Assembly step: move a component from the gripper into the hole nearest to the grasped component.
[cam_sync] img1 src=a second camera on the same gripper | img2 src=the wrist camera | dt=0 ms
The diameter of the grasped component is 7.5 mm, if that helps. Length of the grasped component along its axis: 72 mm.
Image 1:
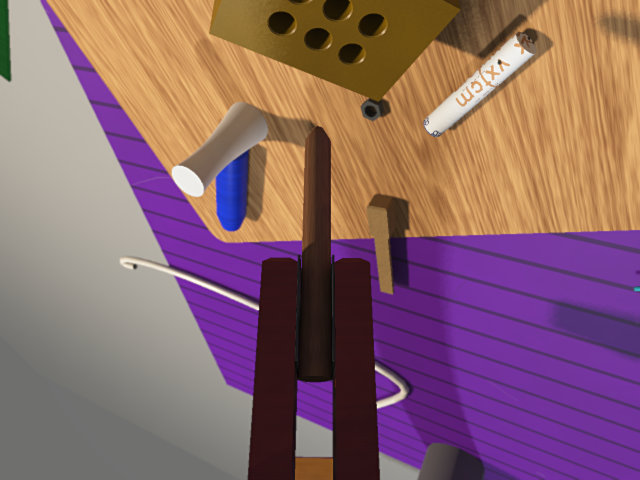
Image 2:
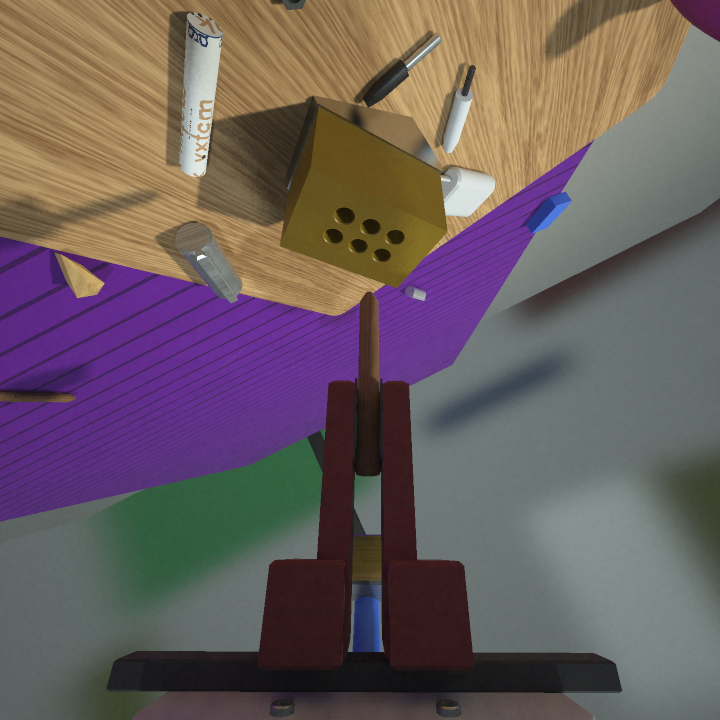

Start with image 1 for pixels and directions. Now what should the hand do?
It's lined up and straight, so slide it straight in.
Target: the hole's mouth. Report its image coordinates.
(318, 39)
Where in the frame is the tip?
(318, 129)
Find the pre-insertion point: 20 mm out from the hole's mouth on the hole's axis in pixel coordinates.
(317, 84)
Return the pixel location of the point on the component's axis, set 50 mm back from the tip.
(315, 289)
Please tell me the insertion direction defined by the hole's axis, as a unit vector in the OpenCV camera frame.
[0.01, -0.89, 0.46]
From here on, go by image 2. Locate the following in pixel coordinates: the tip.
(369, 294)
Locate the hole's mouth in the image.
(370, 227)
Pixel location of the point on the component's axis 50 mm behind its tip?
(368, 409)
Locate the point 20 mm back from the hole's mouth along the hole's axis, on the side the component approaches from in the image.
(370, 260)
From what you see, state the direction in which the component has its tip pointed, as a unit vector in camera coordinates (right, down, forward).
[0.00, -0.89, 0.46]
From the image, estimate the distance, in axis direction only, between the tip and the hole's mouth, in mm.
38.0 mm
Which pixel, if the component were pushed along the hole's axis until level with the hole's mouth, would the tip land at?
(369, 227)
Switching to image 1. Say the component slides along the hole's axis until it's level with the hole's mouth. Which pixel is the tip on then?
(319, 39)
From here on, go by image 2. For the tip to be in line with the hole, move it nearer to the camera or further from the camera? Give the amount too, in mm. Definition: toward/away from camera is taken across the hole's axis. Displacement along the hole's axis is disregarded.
Nearer, 0.1 mm
